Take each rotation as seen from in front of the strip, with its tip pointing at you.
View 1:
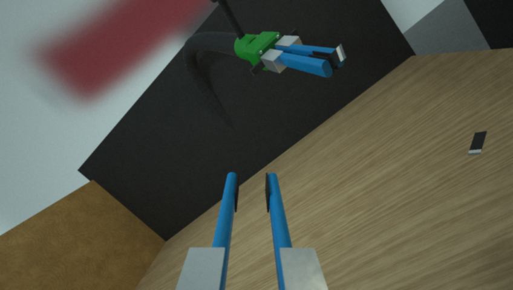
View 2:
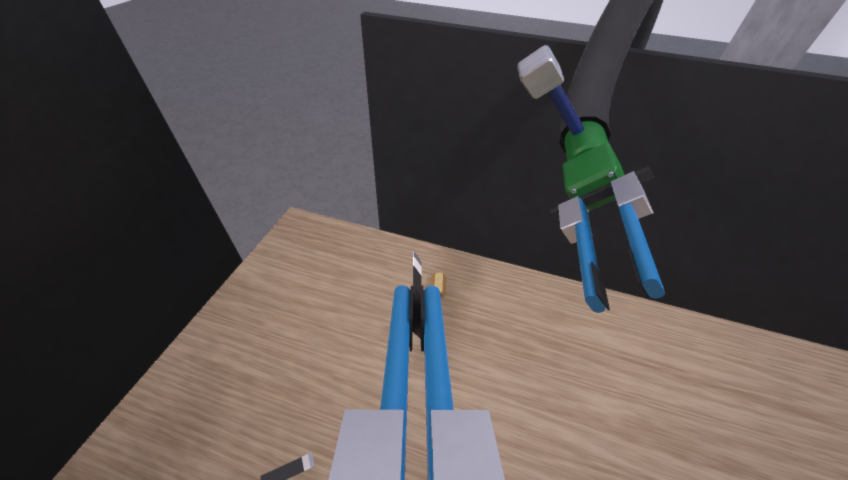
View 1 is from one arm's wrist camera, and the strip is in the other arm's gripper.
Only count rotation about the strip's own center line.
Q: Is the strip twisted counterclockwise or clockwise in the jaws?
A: Clockwise
